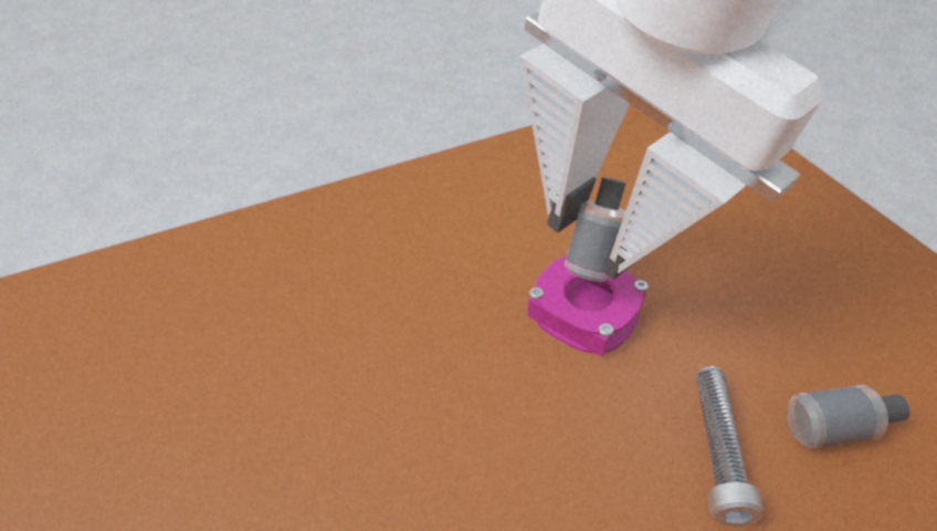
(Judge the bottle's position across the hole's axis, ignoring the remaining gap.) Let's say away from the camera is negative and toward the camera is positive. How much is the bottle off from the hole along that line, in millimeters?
+3.3 mm
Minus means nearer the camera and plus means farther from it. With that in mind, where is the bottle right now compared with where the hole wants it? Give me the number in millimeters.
-3.3 mm
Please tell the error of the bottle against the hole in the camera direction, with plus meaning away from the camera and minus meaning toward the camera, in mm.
-3.3 mm
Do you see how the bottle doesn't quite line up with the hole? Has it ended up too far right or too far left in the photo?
It's ended up too far left.
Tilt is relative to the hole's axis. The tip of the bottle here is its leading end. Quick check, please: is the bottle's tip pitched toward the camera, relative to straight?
Yes
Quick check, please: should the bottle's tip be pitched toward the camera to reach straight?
No
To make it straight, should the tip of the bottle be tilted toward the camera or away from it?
The tip should be tilted 32.0° away from the camera.
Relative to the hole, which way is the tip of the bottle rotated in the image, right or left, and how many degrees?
Left, 6.7 degrees
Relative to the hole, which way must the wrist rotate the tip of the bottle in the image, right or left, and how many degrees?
Right, 6.7 degrees
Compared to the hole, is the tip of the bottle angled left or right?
Left.
